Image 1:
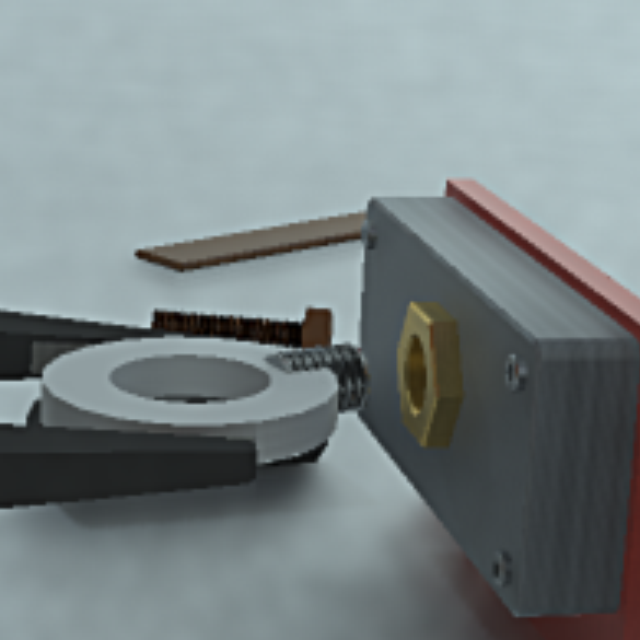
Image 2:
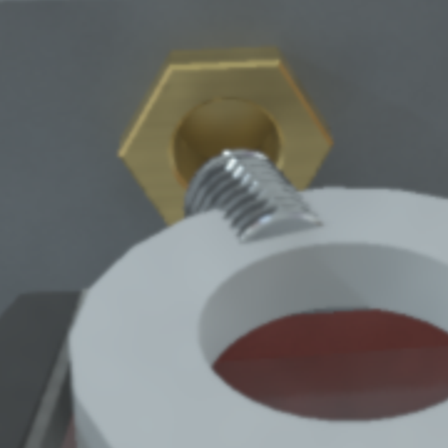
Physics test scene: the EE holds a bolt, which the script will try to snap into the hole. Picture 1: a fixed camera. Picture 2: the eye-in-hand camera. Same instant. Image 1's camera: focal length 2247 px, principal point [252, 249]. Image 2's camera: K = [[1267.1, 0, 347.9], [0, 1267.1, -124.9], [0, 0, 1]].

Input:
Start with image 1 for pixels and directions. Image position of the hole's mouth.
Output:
[415, 374]
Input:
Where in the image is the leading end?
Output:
[354, 376]
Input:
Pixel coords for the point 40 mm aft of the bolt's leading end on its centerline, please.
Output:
[98, 411]
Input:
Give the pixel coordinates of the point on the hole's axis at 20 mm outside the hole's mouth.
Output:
[278, 376]
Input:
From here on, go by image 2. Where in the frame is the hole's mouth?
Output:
[227, 151]
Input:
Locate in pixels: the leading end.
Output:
[232, 196]
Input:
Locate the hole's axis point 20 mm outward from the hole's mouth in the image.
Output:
[232, 257]
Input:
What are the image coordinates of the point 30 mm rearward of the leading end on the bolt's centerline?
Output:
[369, 386]
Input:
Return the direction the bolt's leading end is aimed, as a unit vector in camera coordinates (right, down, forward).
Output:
[-0.41, -0.23, 0.88]
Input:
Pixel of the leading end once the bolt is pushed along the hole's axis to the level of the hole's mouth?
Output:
[230, 153]
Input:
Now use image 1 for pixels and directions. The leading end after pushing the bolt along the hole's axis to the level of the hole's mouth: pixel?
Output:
[415, 375]
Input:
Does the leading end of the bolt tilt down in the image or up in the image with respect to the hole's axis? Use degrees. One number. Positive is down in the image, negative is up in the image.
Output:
-6
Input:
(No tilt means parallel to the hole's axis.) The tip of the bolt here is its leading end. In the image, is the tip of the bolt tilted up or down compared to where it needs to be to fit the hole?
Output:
up
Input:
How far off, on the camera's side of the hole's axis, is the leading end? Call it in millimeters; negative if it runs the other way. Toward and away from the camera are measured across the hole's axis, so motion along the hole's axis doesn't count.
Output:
+0.2
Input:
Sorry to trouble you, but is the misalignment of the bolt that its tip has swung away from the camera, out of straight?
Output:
Yes
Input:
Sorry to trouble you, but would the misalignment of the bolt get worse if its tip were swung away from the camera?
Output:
Yes
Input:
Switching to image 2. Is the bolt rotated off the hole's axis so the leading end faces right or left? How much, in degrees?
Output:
Left, 17°
